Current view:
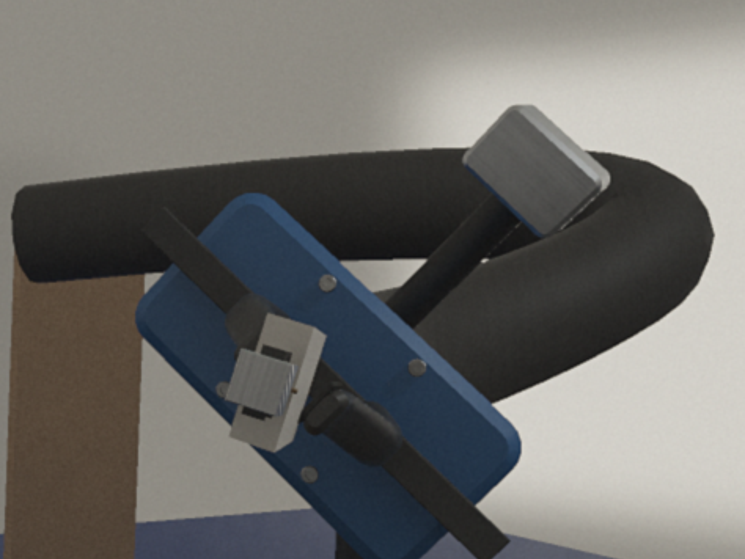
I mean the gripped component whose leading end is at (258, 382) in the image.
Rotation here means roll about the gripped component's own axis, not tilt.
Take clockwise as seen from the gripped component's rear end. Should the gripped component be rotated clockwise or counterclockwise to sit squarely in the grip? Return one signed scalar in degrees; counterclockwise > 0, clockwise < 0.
27
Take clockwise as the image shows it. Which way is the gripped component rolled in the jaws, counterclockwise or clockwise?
counterclockwise
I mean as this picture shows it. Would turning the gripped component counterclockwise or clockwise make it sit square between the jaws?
clockwise
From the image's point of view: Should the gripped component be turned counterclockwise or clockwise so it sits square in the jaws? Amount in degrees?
clockwise, 27 deg
